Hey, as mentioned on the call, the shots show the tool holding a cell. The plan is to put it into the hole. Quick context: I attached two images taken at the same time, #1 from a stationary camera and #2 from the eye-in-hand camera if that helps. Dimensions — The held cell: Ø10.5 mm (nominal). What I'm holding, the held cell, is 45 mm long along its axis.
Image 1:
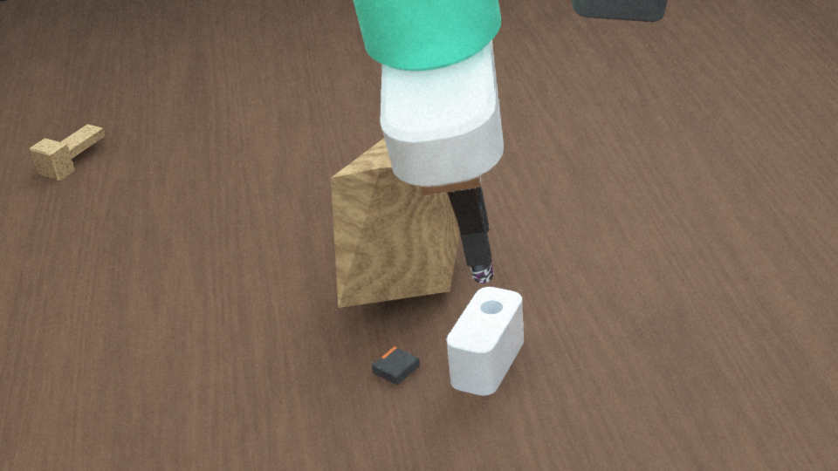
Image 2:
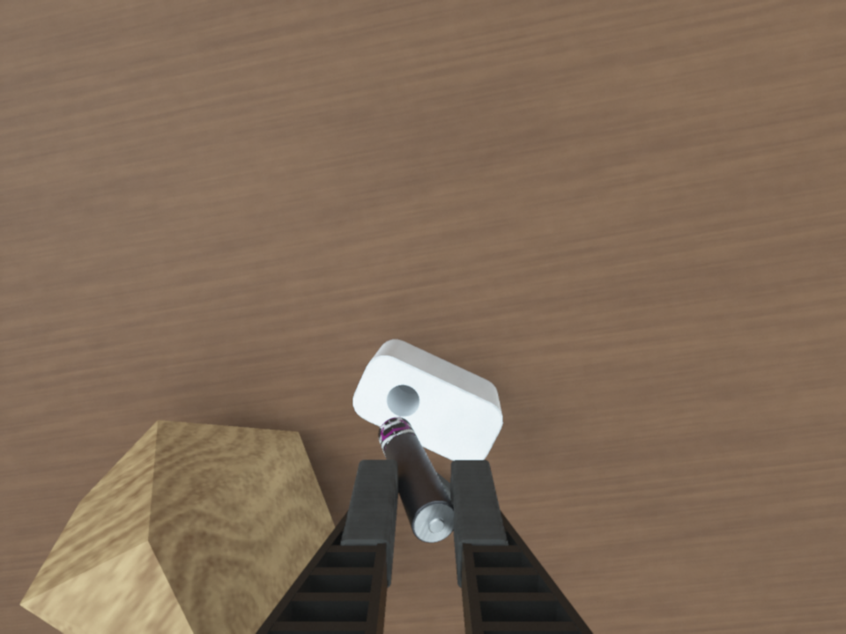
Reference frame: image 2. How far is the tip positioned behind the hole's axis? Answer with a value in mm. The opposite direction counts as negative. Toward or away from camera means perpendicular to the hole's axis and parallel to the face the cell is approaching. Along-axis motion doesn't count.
3

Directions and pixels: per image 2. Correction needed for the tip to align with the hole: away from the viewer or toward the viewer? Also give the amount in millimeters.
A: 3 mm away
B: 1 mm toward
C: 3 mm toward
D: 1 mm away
C

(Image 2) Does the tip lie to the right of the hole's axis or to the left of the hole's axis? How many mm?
Right, 1 mm

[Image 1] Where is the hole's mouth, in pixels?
[491, 307]

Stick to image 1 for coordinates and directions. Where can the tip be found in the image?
[483, 274]

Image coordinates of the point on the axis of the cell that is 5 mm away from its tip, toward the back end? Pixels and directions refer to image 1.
[481, 268]

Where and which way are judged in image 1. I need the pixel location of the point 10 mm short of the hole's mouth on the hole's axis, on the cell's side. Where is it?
[490, 291]

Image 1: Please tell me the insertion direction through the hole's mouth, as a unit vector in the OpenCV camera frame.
[0.09, 0.82, 0.56]

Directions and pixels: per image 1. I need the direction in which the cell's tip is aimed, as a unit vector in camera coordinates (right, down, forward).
[0.17, 0.58, 0.80]

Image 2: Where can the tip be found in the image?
[395, 432]

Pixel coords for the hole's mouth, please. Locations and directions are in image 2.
[403, 400]

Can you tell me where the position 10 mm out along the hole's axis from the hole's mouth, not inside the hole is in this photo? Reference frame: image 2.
[399, 410]

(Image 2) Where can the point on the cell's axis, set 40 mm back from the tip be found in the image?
[430, 512]

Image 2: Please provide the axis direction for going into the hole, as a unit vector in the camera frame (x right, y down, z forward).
[0.08, -0.16, 0.98]

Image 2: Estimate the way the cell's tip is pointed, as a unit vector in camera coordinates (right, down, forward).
[-0.25, -0.25, 0.94]

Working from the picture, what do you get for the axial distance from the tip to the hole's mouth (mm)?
20 mm

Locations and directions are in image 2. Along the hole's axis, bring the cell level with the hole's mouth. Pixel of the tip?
[403, 409]

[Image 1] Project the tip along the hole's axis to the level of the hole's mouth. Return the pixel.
[485, 307]

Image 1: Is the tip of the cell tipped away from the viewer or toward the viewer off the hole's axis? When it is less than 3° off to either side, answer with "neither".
Away

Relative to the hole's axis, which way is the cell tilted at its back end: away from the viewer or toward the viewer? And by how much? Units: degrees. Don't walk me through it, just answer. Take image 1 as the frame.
Toward, 19°

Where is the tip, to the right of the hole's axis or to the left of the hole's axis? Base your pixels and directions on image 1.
Left

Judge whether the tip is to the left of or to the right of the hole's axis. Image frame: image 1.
Left
